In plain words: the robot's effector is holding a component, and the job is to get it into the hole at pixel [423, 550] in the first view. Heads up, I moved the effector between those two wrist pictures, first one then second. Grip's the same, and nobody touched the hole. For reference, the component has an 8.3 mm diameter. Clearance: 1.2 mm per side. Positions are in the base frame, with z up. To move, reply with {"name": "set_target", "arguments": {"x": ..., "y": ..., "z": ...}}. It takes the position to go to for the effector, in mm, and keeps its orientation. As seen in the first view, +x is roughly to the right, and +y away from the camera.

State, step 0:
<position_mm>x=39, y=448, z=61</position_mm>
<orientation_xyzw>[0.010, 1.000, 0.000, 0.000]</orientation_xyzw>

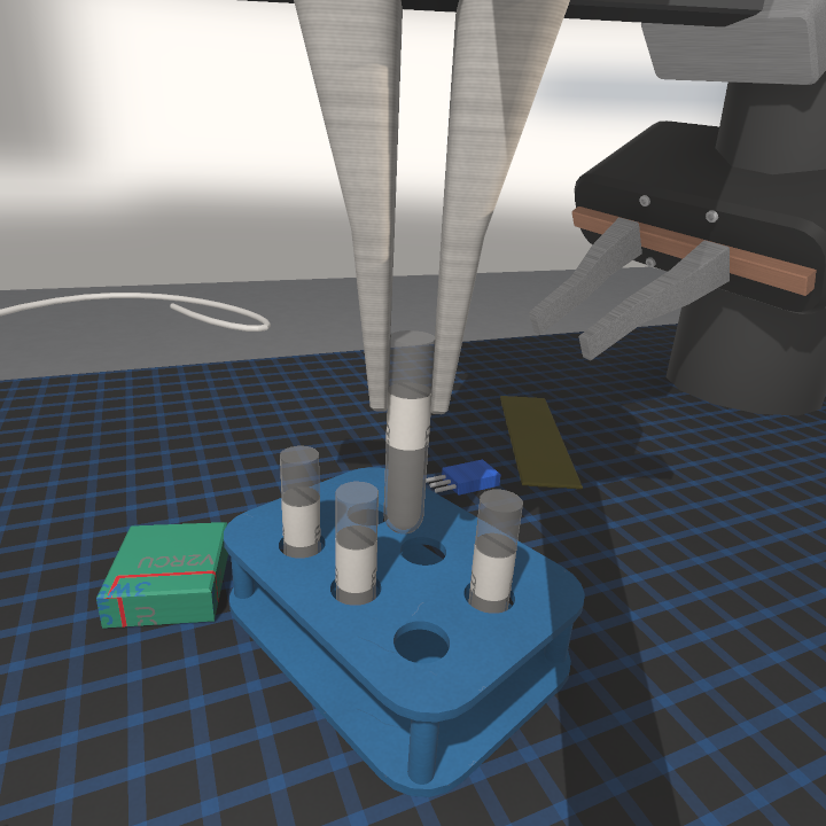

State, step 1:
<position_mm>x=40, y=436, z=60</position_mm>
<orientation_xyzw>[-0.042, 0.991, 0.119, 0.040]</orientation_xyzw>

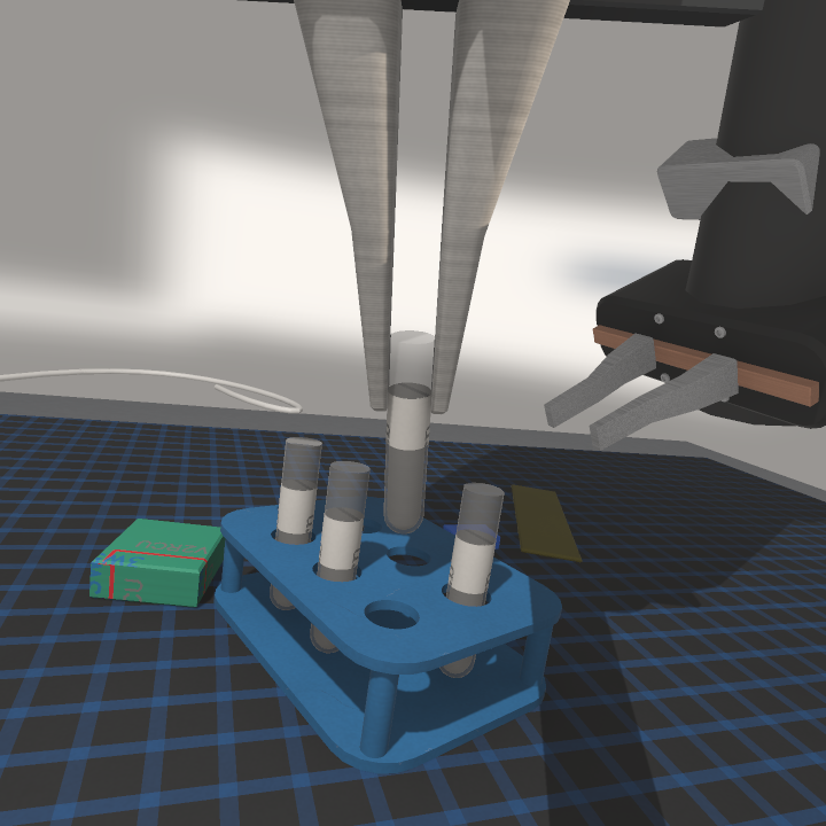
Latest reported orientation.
[-0.042, 0.991, 0.119, 0.040]
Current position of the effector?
x=40, y=436, z=60
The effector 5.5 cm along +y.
{"name": "set_target", "arguments": {"x": 40, "y": 491, "z": 60}}
